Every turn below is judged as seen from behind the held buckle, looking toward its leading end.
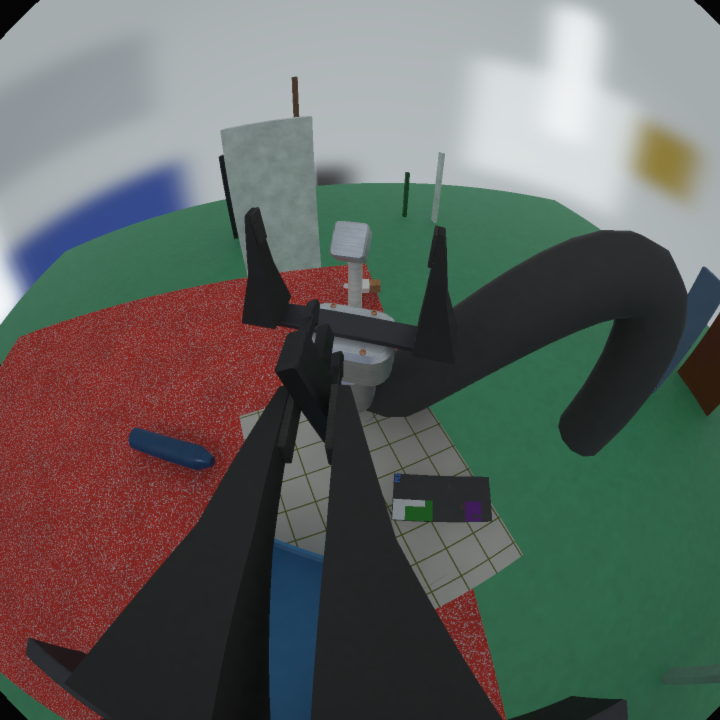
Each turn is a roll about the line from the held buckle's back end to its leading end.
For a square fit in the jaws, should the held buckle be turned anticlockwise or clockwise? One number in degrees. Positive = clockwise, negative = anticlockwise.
17
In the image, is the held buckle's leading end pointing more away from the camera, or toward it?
away
